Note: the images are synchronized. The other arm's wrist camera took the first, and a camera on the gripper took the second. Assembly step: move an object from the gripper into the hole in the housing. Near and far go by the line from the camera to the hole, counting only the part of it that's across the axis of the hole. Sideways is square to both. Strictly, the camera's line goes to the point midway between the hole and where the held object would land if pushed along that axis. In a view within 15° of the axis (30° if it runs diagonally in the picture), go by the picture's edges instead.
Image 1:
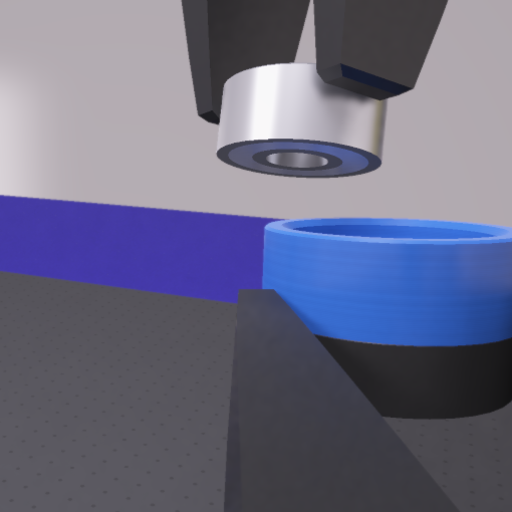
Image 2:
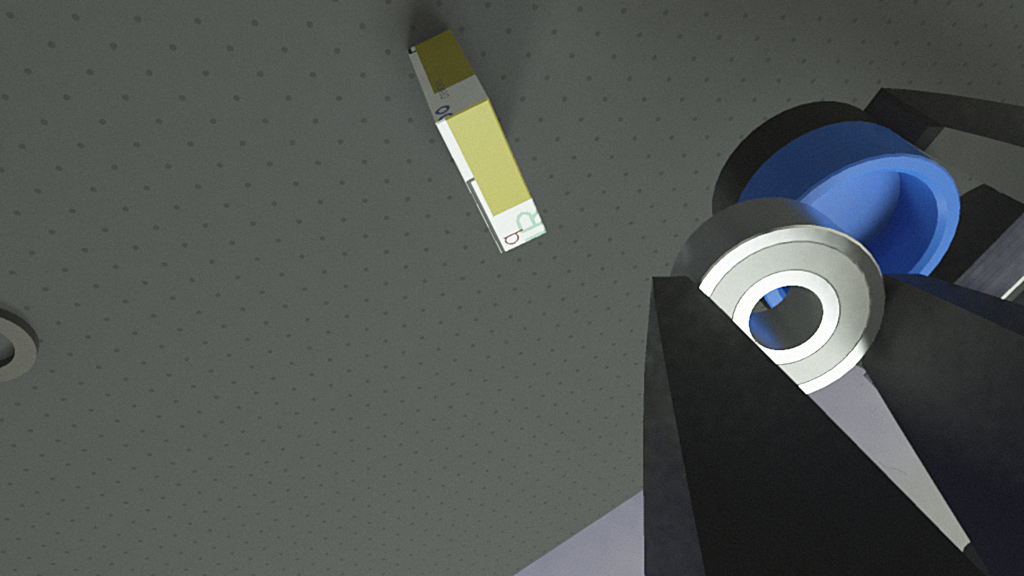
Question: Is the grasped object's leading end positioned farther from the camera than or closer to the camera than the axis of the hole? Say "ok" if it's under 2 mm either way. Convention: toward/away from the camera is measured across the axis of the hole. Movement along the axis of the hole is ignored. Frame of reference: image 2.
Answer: closer

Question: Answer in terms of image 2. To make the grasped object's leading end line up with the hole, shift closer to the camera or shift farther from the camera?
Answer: farther

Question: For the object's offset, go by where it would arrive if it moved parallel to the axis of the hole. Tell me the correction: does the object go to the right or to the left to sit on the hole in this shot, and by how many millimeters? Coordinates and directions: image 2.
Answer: To the right, 16.4 millimeters

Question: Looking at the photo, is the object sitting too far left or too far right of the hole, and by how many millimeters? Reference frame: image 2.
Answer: Too far left, 16.4 mm

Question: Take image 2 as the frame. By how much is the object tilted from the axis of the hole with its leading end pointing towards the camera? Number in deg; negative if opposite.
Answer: -14

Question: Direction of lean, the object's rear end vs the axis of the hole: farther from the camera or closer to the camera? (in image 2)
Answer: closer

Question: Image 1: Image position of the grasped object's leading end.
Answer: x=296, y=160

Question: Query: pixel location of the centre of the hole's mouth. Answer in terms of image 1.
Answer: x=389, y=227

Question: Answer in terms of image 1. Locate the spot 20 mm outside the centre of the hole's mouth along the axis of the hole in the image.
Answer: x=399, y=93

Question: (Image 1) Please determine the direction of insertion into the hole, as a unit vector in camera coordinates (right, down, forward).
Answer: [0.00, 0.98, 0.18]

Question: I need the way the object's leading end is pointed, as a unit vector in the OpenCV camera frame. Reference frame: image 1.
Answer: [-0.11, 0.99, -0.03]

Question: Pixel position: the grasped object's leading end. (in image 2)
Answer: x=757, y=282

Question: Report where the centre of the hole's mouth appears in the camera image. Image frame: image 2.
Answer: x=860, y=248

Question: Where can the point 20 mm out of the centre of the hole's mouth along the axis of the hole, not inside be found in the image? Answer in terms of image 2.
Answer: x=927, y=316

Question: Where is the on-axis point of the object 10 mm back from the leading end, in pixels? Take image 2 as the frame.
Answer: x=779, y=310

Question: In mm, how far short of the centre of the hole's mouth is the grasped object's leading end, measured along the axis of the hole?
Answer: 10.1 mm

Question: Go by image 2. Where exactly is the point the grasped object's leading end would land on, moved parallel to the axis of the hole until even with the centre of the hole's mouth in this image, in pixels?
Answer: x=733, y=249

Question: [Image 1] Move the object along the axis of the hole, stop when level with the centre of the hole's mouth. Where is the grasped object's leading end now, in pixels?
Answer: x=294, y=215

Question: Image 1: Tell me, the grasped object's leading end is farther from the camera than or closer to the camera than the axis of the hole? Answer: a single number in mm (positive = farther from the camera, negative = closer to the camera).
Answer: +19.7

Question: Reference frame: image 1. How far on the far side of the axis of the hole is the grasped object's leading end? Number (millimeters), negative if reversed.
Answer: +19.7
